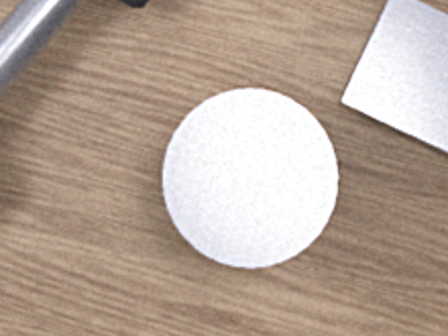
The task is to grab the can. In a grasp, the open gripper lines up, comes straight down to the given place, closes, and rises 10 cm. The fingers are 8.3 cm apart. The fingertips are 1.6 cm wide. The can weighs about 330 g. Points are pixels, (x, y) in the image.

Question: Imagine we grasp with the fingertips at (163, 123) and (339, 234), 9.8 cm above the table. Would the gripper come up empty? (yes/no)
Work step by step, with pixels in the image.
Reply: Way in: clear.
The fingers overlap it by 2.4 cm from their tips.
Width at the pads: 6.5 cm
Once gripped, the pads press on it head-on.
Weight: about 330 g
Center of mass: (248, 177), 0.0 cm horizontally from the middle of where it's gripped
The pads can hold that.
Answer: no
